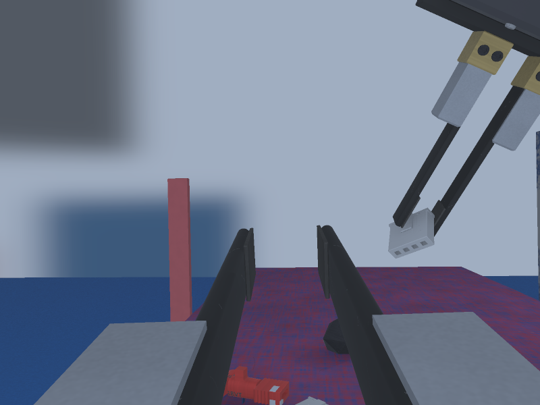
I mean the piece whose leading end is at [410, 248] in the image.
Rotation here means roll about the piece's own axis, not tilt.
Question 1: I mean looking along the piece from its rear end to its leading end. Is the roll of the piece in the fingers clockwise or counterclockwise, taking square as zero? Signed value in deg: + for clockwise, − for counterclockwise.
-26
